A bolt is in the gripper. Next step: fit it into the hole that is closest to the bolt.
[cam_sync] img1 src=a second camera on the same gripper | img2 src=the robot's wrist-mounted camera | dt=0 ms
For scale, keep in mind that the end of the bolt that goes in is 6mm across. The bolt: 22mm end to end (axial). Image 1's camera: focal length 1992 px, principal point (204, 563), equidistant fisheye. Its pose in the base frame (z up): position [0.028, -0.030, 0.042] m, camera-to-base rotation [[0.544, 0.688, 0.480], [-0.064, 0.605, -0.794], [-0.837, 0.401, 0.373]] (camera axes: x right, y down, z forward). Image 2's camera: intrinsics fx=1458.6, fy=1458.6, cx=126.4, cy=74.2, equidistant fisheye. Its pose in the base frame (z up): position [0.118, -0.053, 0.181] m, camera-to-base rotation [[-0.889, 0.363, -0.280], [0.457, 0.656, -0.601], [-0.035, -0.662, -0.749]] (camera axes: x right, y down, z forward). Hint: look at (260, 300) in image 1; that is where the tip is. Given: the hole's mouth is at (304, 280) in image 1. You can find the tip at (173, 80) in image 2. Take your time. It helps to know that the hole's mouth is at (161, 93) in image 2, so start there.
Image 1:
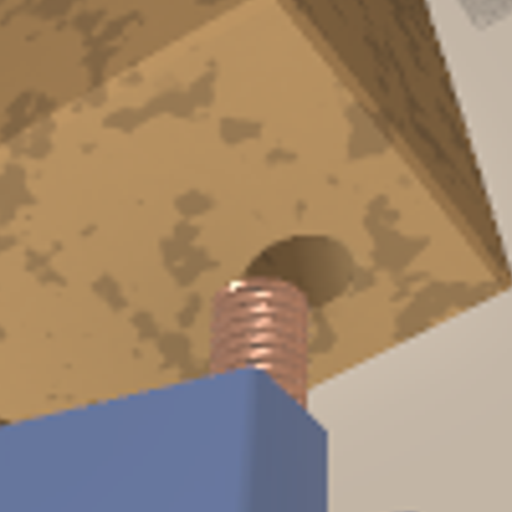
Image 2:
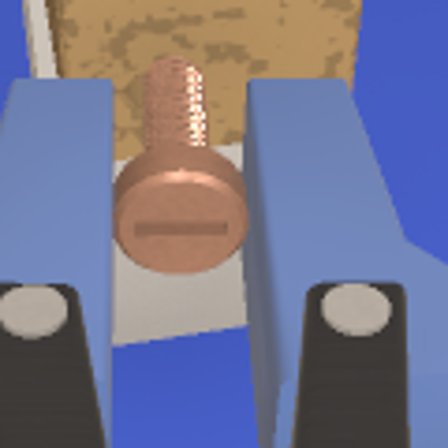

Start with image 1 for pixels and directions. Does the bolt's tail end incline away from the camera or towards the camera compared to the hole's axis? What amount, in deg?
13° away
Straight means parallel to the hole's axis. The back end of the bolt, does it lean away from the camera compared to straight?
Yes
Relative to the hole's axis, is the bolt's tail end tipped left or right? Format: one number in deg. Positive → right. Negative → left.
-10
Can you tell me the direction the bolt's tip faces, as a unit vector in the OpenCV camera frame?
[0.03, -0.92, 0.39]
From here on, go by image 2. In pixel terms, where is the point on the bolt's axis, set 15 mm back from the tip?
(178, 179)
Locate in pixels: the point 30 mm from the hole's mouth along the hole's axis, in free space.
(221, 358)
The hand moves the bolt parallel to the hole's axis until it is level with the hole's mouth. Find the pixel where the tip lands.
(172, 73)
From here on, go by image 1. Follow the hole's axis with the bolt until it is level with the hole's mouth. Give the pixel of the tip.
(258, 289)
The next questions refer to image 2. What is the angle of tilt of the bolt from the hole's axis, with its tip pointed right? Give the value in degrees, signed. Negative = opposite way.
6
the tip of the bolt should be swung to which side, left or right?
left
